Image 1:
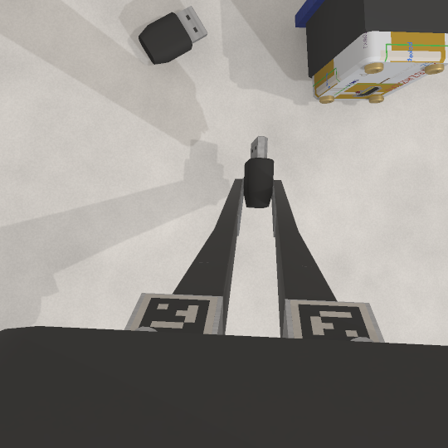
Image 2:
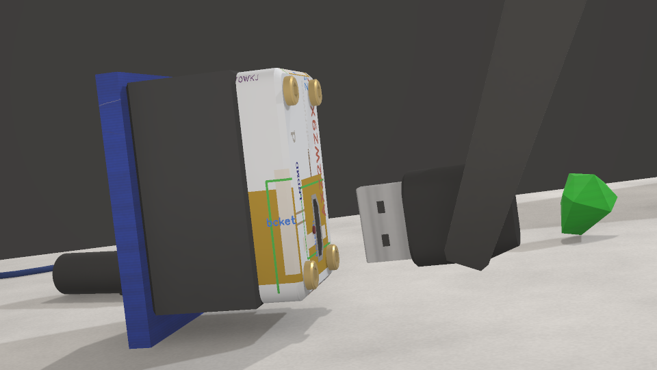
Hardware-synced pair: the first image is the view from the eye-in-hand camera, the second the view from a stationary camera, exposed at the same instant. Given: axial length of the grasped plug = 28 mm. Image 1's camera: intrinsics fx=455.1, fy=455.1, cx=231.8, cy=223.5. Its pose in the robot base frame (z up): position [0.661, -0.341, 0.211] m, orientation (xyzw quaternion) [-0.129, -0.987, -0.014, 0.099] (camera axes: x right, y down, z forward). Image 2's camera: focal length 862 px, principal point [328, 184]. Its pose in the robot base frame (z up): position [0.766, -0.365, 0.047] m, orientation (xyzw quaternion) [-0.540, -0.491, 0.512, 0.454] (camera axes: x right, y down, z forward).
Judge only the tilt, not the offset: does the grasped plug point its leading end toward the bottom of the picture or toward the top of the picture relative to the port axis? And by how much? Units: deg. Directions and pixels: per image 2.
down, 1 deg

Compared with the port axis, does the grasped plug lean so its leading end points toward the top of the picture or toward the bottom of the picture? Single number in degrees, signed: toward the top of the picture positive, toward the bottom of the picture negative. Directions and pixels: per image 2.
-1
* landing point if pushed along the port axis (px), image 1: [256, 87]
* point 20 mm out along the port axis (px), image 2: [396, 220]
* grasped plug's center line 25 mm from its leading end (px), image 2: [498, 209]
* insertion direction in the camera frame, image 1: [-0.05, -1.00, -0.01]

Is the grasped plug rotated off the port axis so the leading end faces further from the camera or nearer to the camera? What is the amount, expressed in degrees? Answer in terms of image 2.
further, 6 deg

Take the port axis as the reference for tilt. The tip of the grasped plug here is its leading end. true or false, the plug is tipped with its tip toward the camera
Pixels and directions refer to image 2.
false

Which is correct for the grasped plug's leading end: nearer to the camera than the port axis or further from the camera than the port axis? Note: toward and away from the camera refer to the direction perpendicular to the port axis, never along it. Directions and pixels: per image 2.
nearer

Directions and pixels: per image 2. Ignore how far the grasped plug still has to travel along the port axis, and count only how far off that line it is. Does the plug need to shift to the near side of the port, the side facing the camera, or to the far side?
far
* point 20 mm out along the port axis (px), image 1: [370, 136]
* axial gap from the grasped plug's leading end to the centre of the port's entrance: 21.6 mm
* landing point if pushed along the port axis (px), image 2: [253, 233]
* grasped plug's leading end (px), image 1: [259, 139]
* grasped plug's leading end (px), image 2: [364, 223]
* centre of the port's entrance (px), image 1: [368, 91]
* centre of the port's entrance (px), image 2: [317, 227]
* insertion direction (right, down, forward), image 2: [-0.97, 0.09, 0.22]
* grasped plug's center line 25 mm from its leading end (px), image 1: [257, 200]

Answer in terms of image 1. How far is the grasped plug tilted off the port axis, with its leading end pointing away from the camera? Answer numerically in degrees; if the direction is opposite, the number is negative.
4

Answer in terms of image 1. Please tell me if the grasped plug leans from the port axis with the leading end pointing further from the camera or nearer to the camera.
further
